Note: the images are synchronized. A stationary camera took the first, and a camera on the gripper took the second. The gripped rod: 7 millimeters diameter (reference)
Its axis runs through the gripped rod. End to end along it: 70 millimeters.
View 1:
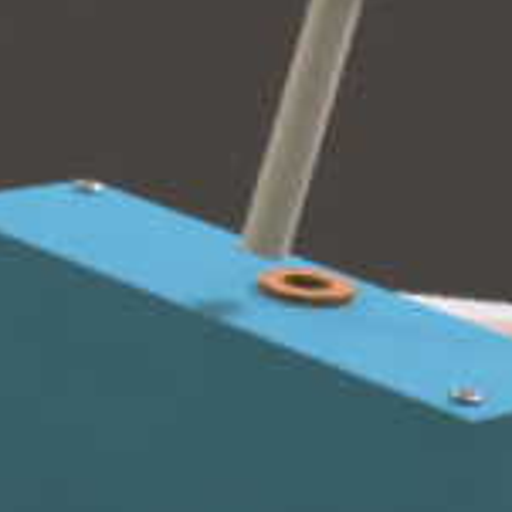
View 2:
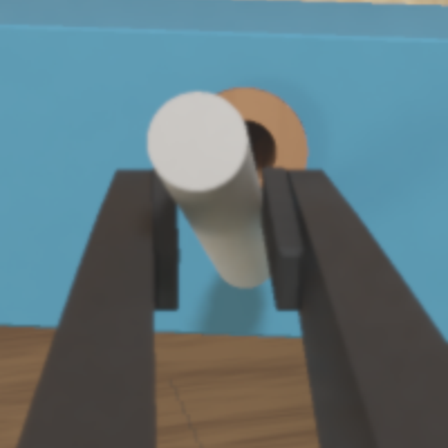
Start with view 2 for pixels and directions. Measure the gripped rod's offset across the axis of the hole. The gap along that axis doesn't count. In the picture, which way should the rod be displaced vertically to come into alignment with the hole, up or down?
Up
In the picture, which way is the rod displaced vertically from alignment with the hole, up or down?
Down
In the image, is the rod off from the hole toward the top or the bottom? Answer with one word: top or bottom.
bottom
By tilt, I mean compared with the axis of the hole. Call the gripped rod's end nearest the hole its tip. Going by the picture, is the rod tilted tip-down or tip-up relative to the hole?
tip-down
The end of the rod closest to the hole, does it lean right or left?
It leans right.
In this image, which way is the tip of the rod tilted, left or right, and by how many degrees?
Right, 4 degrees
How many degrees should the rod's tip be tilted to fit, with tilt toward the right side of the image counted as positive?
-4°
